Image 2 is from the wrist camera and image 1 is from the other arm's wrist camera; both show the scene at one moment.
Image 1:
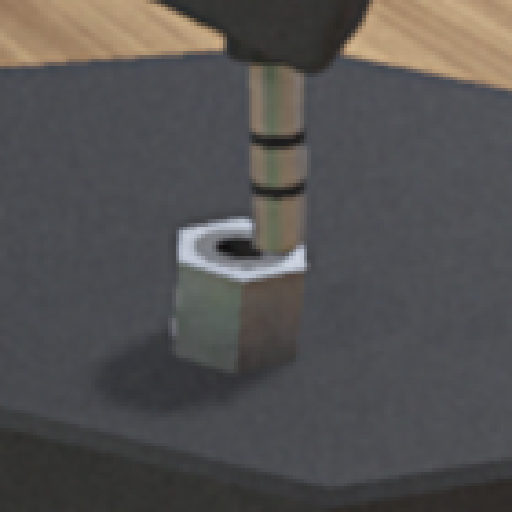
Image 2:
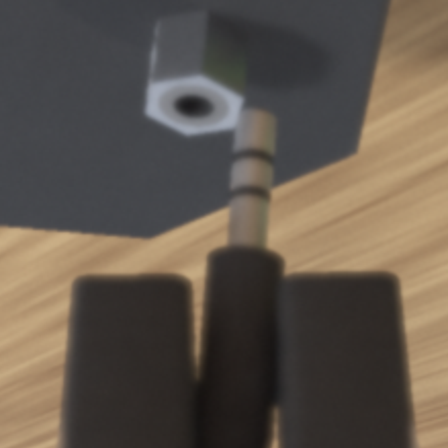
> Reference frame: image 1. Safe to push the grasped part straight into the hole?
Not yet. Swing the grasped part's rear end 5 deg right, pivoting on its leading end. Shift the grasped part 2.5 mm left and 7.2 mm away from the camera. Then guide it straight in.
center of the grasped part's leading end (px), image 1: [278, 248]
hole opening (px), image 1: [242, 249]
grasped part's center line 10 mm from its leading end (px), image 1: [277, 107]
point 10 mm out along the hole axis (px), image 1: [252, 115]
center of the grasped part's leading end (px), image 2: [256, 114]
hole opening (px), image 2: [193, 106]
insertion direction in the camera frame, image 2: [0.08, -0.93, 0.35]
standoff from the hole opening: 3.5 mm
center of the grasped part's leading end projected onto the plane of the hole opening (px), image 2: [259, 81]
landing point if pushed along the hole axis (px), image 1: [275, 296]

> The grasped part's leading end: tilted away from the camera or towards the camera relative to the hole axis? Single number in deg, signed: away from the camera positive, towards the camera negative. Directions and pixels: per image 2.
-5
